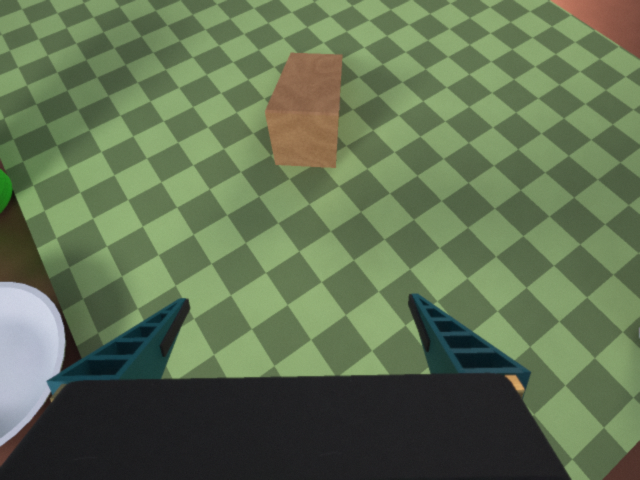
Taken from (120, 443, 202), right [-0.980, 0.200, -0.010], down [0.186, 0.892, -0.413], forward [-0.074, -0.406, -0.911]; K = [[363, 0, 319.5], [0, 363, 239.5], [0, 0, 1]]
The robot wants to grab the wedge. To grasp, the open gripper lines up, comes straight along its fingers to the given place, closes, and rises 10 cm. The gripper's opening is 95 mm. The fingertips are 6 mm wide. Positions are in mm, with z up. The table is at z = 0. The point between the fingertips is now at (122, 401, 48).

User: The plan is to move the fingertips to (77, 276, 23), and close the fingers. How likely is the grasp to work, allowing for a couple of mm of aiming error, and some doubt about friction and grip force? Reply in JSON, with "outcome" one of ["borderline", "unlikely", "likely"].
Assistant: {"outcome": "likely"}

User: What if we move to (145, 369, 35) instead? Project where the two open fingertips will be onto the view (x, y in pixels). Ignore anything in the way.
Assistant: (149, 257) and (339, 253)

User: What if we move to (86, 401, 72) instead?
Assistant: (264, 267) and (514, 263)

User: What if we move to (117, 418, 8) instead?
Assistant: (228, 352) and (411, 348)
